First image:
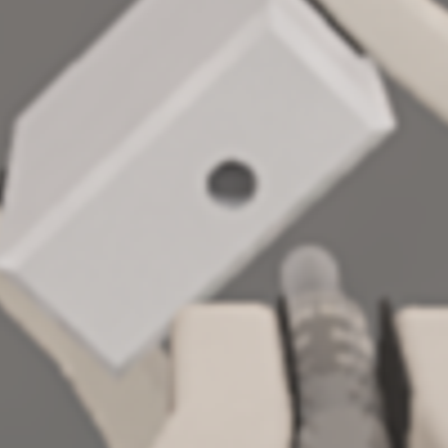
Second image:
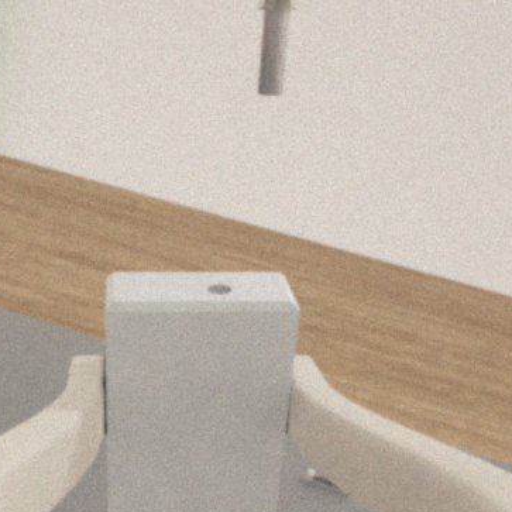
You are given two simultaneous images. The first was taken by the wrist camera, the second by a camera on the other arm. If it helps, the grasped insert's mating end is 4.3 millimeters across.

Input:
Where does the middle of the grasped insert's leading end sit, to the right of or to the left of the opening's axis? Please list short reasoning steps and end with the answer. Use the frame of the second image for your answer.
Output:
Tip at (269, 93), opening at (219, 289)
Gap along the axis ≈ 36.4 mm
Pushed straight in, it lands at (253, 289)
Its miss has a component of 33.8 px right
Scale that way ≈ 5.22 px/mm
Offset = 33.8 / 5.22 = 6.5 mm
=> Right
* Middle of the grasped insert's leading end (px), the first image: (308, 271)
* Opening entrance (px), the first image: (232, 185)
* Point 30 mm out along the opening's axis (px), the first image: (244, 297)
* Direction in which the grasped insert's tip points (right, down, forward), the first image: [0.02, -0.36, 0.93]
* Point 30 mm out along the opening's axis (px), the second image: (229, 132)
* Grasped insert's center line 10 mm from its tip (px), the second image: (275, 30)
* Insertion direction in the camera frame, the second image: [0.00, 0.88, 0.48]
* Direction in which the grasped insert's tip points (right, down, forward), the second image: [0.00, 0.88, 0.48]
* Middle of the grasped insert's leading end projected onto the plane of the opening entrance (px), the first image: (283, 137)
